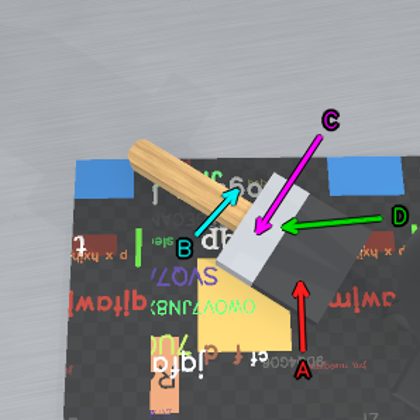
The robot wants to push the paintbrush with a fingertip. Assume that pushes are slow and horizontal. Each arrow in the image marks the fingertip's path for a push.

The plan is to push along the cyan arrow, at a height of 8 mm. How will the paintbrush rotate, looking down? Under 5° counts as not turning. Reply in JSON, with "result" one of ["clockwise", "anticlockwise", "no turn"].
{"result": "clockwise"}
